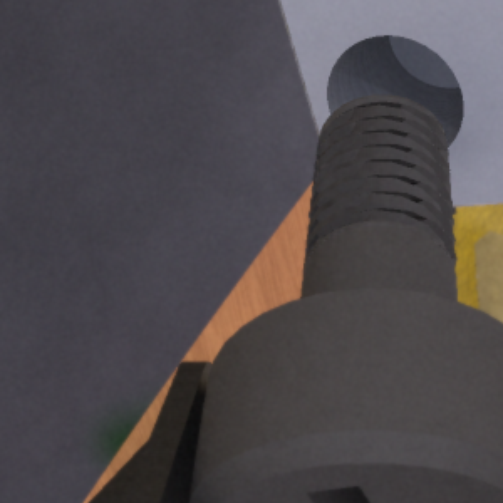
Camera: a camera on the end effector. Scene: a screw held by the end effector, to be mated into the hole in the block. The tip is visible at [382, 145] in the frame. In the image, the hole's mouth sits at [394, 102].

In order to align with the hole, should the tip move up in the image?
Yes
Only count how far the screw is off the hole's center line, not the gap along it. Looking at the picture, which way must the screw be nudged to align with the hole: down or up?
Up
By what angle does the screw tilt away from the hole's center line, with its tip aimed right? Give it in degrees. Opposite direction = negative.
-15.4
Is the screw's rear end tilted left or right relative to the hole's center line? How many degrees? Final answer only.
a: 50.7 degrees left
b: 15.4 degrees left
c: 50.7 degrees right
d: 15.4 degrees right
d
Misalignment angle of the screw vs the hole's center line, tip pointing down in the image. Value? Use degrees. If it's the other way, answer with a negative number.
-11.2
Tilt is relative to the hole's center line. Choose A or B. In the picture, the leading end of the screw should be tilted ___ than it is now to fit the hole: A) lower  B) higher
A
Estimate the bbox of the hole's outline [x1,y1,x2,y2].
[327, 35, 463, 165]
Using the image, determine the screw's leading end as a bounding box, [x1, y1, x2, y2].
[322, 95, 442, 191]
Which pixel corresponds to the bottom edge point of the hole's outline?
[395, 165]
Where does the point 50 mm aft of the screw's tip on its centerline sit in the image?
[376, 425]
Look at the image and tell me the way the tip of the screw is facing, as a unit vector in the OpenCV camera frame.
[-0.02, -0.73, 0.68]
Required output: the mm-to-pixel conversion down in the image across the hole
6.1
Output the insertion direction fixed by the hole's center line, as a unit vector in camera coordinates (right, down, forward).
[0.25, -0.56, 0.79]
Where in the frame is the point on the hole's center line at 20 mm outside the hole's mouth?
[351, 161]
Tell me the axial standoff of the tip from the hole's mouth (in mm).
4.7 mm
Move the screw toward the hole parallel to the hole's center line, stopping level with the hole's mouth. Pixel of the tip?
[391, 132]
